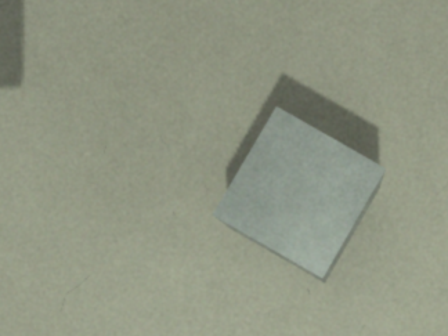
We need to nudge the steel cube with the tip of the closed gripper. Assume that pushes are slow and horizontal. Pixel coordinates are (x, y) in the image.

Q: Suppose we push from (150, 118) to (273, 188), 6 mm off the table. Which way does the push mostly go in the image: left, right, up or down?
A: right

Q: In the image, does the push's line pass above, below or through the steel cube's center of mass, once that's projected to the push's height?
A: Through it

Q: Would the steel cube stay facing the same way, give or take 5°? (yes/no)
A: yes
